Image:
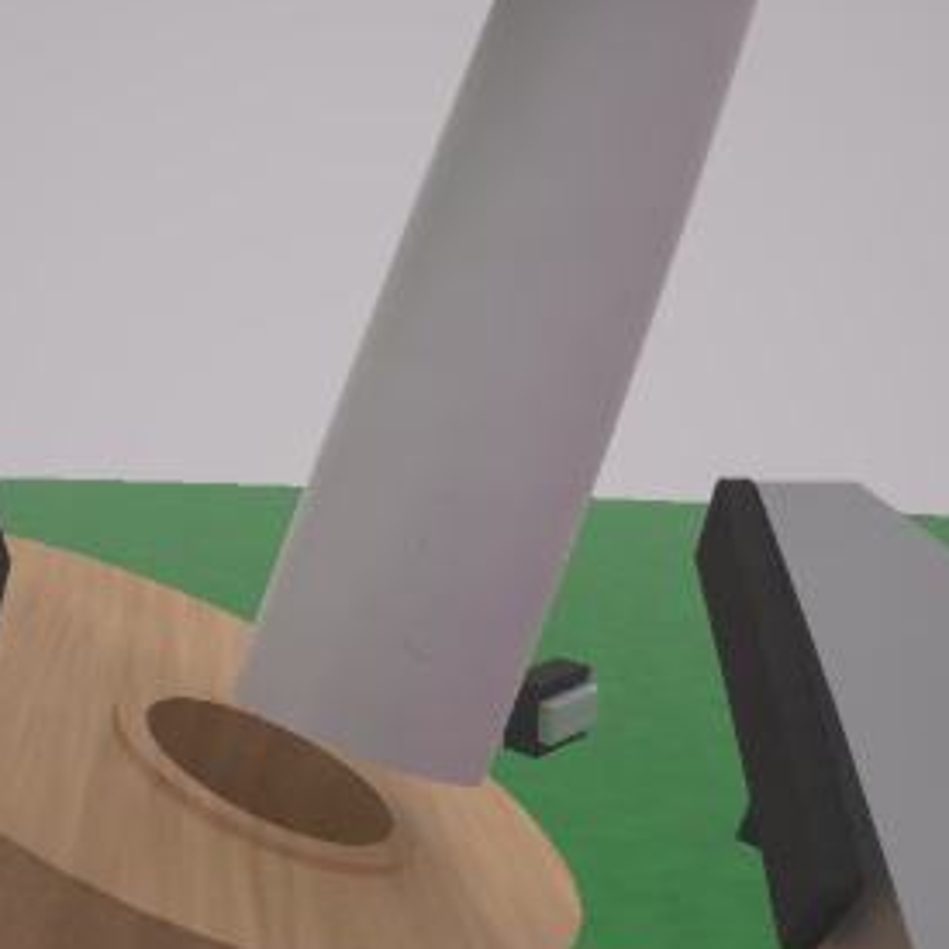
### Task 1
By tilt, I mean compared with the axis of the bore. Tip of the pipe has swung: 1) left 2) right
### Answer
2
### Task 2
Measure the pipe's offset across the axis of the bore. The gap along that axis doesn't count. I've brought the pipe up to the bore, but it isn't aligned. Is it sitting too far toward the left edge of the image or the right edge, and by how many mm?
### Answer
The right edge, 6 mm
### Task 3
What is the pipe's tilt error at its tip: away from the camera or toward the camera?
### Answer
The tip is off by 8° toward the camera.
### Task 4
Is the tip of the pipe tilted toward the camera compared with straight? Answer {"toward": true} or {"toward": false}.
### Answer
{"toward": true}
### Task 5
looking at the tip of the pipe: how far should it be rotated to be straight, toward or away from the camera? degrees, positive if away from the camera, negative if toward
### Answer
+8°
